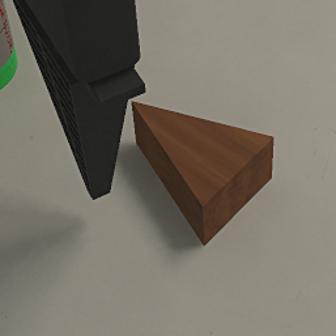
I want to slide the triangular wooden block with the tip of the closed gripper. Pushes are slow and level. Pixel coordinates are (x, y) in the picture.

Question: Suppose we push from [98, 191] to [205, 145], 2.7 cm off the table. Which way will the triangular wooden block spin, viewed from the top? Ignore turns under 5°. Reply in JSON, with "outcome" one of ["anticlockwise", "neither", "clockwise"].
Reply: {"outcome": "clockwise"}
